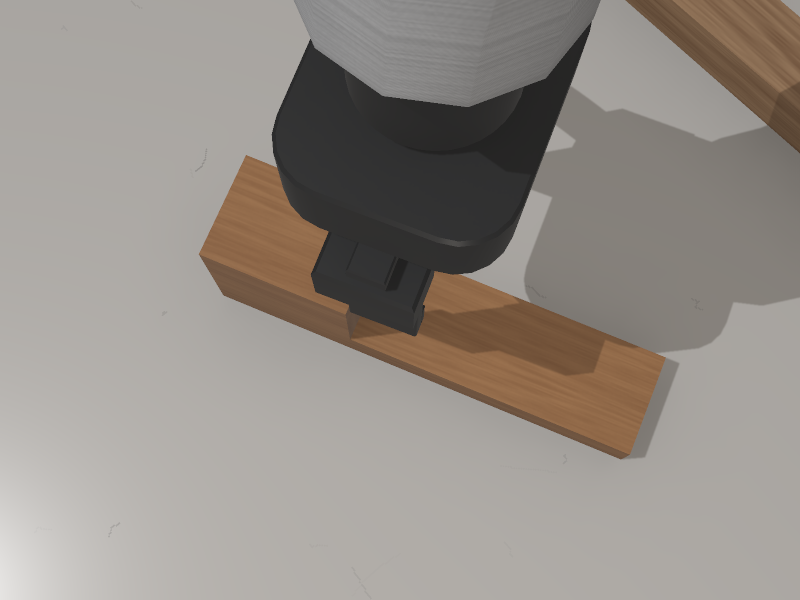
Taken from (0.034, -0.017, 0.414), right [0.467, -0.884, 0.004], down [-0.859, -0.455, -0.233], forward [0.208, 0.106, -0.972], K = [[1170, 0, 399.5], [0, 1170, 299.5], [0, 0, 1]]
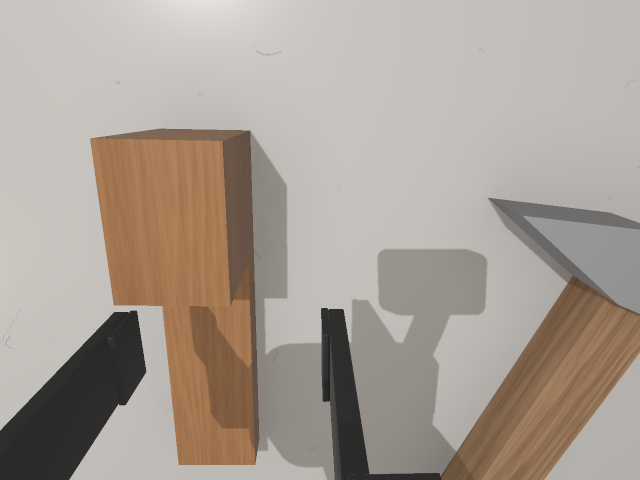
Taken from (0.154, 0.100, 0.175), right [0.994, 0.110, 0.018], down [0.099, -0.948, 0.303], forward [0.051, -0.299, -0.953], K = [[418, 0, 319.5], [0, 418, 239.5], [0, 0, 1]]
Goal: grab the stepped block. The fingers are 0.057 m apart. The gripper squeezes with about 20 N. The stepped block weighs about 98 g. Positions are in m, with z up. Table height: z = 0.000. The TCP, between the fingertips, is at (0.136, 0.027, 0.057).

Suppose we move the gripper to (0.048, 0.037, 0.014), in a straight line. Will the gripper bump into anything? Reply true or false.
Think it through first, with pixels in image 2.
Path of the gripper's tip: (232, 340) to (31, 240)
Height above the table: 0.057 m to 0.014 m
After 0.004 m, a finger hits the stepped block at (125, 305).
Answer: true

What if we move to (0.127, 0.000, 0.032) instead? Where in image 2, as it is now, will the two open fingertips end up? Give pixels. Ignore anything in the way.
(143, 366) and (289, 363)

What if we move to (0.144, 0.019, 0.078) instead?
(143, 410) and (350, 407)

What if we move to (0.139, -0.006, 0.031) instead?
(174, 379) and (316, 377)

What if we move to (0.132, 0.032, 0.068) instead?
(113, 345) and (311, 342)
